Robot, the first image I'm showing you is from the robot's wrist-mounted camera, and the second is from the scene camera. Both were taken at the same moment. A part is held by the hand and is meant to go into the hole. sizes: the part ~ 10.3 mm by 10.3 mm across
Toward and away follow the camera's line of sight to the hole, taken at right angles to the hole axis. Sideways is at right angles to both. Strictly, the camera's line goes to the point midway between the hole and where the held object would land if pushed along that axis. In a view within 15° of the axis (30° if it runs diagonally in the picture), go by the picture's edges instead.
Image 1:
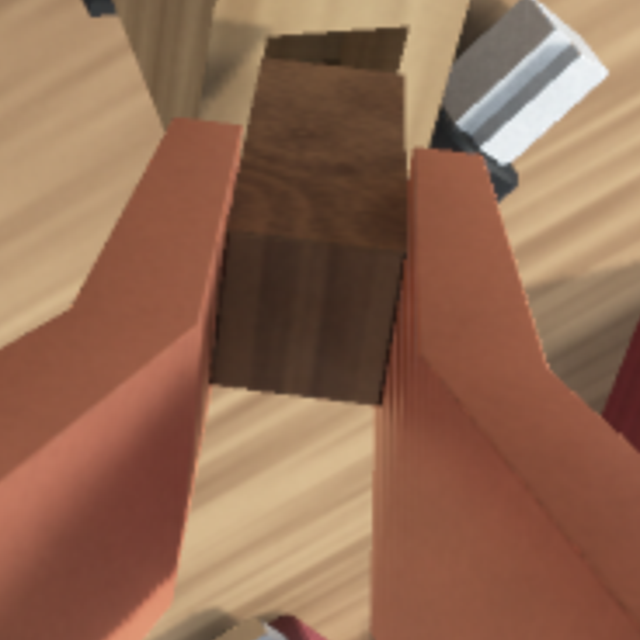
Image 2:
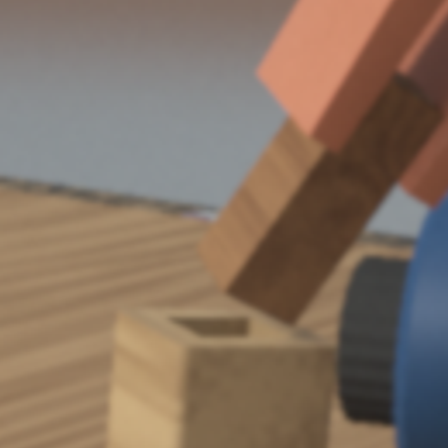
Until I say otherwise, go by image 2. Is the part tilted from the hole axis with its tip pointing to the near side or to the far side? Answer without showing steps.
far side
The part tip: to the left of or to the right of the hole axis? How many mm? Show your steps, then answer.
Tip at (243,289), hole at (227,327)
Gap along the axis ≈ 4.5 mm
Pushed straight in, it lands at (240,327)
Its miss has a component of 13.0 px right
Scale that way ≈ 8.75 px/mm
Offset = 13.0 / 8.75 = 1.5 mm
So: right, 1.5 mm
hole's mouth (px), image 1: (326,90)
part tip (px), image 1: (324,131)
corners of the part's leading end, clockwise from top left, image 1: (262,55), (405,73), (384,204), (247,186)
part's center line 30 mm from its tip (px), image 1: (305,319)
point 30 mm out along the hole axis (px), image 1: (473,385)
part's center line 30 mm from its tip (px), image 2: (394,77)
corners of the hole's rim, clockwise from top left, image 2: (162,316), (250,317), (292,338), (202,337)
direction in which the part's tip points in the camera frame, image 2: [-0.60, 0.77, 0.23]
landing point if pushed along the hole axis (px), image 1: (305,92)
